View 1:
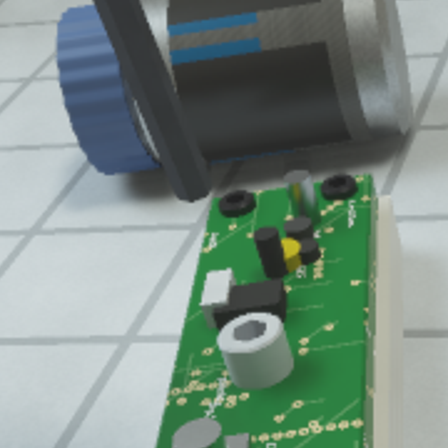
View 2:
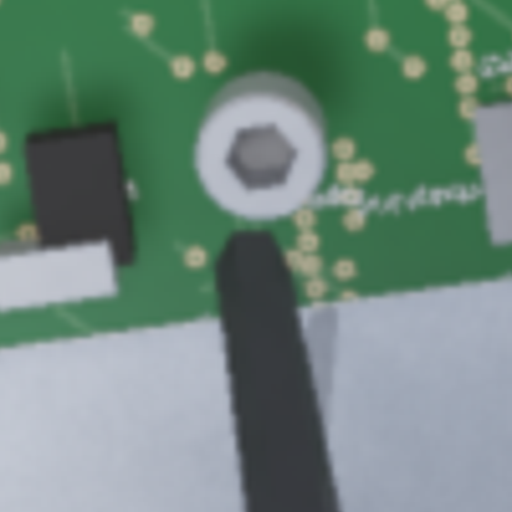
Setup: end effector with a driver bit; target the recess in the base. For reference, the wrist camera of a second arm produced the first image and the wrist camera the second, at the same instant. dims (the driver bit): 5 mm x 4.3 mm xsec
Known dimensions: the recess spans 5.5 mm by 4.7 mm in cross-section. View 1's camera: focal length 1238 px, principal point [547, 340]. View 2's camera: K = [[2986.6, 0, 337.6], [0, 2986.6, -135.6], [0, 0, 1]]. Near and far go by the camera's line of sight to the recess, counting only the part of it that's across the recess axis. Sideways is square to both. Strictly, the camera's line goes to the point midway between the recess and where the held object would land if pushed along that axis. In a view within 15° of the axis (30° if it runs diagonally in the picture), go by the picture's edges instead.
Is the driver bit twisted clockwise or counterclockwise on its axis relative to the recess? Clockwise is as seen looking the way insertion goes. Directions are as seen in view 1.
clockwise
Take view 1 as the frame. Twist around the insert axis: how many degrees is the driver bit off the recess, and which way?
8°, clockwise
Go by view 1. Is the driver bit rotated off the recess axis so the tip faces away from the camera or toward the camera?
away
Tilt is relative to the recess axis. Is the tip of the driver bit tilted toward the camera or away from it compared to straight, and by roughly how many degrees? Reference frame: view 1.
Away from the camera, 4°
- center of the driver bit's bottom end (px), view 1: [195, 193]
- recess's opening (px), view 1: [249, 330]
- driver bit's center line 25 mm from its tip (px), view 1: [124, 20]
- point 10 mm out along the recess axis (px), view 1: [230, 272]
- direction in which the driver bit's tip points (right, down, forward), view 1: [0.15, 0.73, 0.67]
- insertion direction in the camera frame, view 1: [0.12, 0.79, 0.61]
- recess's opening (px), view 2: [260, 157]
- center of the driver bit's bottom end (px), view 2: [251, 261]
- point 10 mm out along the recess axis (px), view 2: [256, 194]
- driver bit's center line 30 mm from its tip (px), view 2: [279, 431]
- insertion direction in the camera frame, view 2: [0.00, -0.16, 0.99]
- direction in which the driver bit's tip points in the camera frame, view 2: [-0.08, -0.18, 0.98]
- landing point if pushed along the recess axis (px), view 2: [261, 170]
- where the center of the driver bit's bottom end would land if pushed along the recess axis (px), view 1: [242, 331]
